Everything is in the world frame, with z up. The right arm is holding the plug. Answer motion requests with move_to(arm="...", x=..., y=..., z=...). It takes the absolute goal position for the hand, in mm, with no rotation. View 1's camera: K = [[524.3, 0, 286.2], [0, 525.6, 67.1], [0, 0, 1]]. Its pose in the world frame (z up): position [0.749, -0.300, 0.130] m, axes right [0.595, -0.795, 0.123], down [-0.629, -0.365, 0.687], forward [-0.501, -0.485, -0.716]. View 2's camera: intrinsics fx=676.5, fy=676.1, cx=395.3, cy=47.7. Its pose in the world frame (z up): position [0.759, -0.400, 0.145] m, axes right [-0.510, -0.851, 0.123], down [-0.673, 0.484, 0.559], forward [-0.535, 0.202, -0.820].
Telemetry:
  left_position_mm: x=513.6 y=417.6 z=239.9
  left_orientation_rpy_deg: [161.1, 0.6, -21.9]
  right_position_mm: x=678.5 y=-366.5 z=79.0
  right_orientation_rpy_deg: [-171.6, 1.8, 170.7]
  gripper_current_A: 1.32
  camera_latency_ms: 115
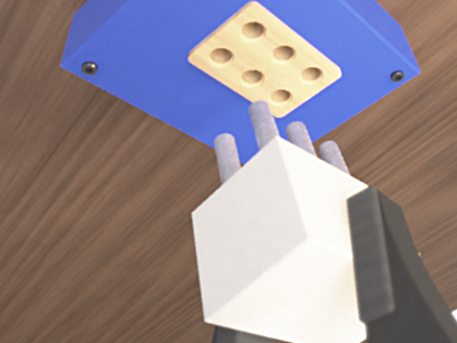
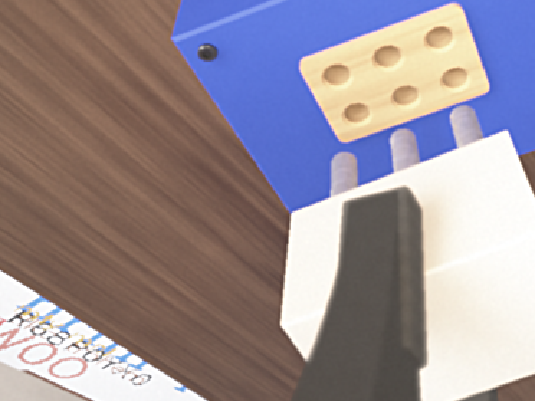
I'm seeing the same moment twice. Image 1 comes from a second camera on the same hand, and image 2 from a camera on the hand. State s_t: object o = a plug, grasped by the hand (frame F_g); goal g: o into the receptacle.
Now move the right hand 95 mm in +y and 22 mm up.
move_to(arm="right", x=678.5, y=-271.5, z=101.0)

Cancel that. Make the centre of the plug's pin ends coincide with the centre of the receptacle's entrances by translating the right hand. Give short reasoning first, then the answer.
Now at x=678.5 y=-366.5 z=79.0
Move by x=0.1 y=-0.1 z=-27.1
x: 678.5 + 0.1 = 678.6
y: -366.5 - 0.1 = -366.6
z: 79.0 - 27.1 = 51.9
So: move_to(arm="right", x=678.6, y=-366.6, z=51.9)
